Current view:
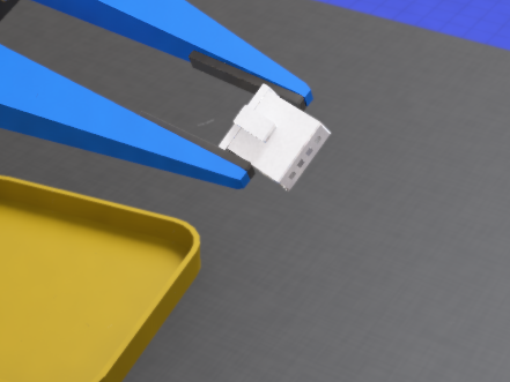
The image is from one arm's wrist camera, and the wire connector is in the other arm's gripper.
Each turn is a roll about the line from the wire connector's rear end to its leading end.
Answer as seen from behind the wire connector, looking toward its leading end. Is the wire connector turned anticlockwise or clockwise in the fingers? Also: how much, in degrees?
clockwise, 17 degrees
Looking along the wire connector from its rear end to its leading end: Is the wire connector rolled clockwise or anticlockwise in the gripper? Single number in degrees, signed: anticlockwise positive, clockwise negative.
-17
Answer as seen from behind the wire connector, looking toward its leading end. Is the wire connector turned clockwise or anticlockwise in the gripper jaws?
clockwise
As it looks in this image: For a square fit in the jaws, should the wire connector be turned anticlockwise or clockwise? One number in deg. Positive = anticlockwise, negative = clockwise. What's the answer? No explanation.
-17
